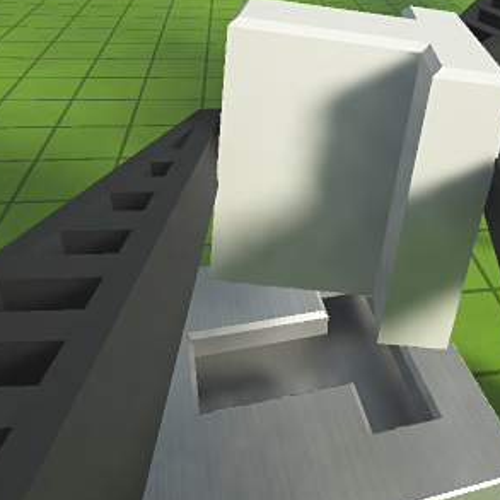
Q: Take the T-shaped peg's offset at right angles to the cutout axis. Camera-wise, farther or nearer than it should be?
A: Farther
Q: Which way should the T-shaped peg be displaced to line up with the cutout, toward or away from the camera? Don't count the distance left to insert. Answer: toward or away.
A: toward
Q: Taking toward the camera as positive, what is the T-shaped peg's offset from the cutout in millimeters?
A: -1 mm
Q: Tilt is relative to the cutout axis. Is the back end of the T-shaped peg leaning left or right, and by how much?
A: Right, 4°
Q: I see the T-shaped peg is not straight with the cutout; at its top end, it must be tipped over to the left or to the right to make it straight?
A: It must be tipped to the left.
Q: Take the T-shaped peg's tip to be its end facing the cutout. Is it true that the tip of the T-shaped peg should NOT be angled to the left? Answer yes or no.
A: yes
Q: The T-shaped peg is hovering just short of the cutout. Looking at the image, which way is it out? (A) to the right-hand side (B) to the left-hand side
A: A
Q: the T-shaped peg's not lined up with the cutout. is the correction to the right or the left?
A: to the left
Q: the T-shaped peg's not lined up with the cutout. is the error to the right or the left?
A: to the right
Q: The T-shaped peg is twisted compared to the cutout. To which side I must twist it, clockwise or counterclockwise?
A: Counterclockwise
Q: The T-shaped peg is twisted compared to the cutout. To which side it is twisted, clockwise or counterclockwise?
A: Clockwise
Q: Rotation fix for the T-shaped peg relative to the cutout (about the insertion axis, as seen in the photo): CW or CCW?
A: CCW
